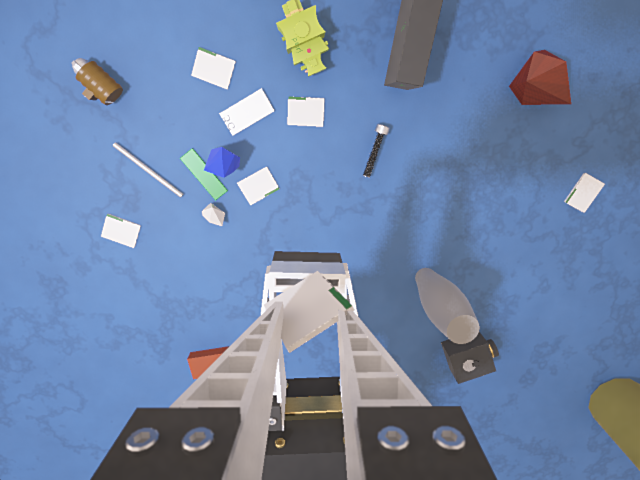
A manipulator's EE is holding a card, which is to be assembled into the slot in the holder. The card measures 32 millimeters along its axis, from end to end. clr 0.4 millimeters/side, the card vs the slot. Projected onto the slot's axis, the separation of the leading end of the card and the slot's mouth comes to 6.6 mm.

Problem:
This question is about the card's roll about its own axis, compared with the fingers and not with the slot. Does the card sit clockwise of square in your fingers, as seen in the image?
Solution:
No

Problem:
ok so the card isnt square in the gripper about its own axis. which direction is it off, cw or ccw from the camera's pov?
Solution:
ccw

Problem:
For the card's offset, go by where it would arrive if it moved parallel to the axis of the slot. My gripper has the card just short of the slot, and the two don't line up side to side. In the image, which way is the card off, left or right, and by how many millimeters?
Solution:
Left, 5.9 mm

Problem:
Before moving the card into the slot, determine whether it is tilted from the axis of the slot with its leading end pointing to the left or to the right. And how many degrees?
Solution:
Left, 18 deg

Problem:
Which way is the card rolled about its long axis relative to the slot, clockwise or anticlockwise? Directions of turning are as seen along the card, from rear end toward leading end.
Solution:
Anticlockwise

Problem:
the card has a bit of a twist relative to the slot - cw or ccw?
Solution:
ccw
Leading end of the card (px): (291, 289)
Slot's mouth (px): (307, 283)
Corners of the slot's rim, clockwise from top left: (275, 278), (338, 280), (338, 287), (275, 285)
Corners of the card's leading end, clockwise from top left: (263, 304), (317, 270), (319, 274), (265, 308)
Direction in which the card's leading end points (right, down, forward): [-0.35, -0.27, 0.90]
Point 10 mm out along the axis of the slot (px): (307, 293)
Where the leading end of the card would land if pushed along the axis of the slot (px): (292, 282)
